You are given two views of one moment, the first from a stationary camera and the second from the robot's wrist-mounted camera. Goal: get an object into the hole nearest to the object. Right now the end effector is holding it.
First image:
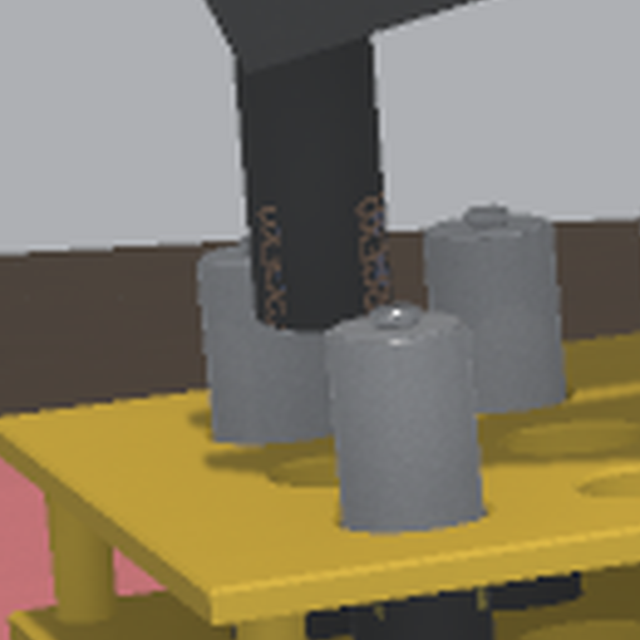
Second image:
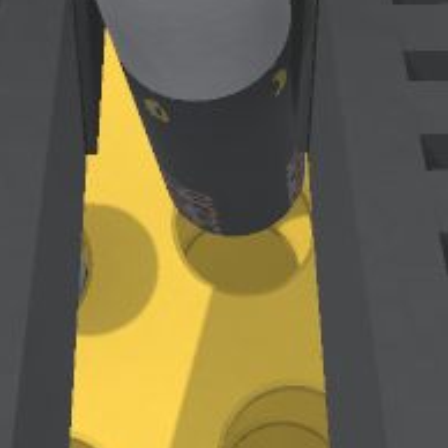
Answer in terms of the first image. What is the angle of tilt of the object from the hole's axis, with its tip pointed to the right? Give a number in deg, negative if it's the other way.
-1

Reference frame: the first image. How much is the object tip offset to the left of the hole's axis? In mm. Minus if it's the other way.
0

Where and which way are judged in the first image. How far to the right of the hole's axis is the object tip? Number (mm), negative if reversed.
0

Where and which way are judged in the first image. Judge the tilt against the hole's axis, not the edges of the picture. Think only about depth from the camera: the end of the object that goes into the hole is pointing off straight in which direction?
Away from the camera

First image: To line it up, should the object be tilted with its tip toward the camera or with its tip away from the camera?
Tilt it 5° with its tip toward the camera.

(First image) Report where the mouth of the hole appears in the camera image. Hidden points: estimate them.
(343, 469)

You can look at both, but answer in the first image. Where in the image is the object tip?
(324, 315)

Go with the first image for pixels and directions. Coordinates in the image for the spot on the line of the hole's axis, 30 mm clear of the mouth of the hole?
(308, 83)

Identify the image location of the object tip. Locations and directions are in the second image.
(234, 168)

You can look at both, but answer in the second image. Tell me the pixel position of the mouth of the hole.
(245, 222)

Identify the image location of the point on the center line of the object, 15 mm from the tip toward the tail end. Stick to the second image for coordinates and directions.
(217, 94)

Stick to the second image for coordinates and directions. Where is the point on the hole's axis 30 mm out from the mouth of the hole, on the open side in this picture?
(257, 84)

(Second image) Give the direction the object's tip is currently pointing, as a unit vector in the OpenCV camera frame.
[0.09, 0.49, 0.87]

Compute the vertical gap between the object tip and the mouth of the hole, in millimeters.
12

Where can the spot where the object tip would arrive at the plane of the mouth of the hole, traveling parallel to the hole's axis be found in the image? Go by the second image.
(231, 217)

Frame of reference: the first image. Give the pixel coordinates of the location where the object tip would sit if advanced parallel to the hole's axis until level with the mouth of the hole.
(339, 472)
